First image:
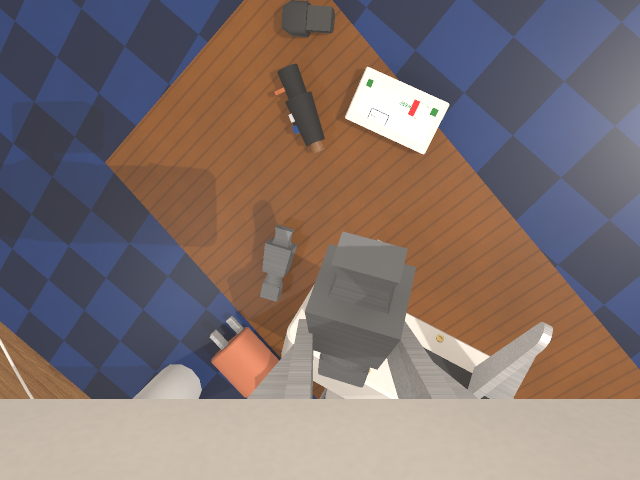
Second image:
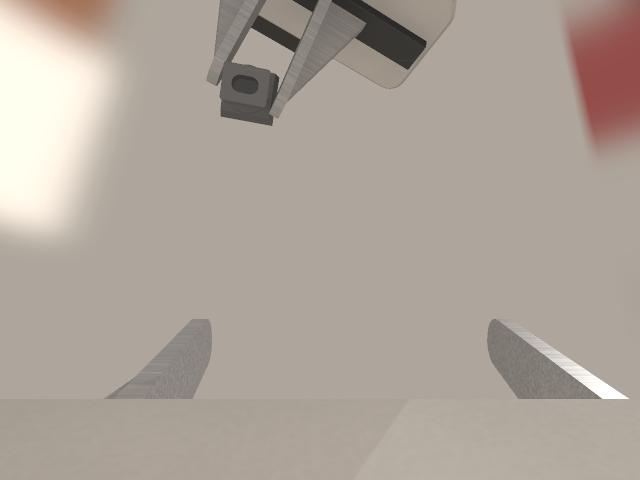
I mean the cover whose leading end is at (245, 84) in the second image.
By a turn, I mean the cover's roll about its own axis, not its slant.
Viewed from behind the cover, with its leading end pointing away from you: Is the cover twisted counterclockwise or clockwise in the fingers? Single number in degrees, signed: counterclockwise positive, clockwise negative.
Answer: -17
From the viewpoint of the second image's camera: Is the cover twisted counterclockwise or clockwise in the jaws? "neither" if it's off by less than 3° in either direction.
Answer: Counterclockwise
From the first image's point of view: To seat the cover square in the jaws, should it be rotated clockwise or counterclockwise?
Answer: Counterclockwise
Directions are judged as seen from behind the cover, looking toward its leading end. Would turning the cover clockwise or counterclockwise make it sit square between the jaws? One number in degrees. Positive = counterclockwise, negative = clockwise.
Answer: 17
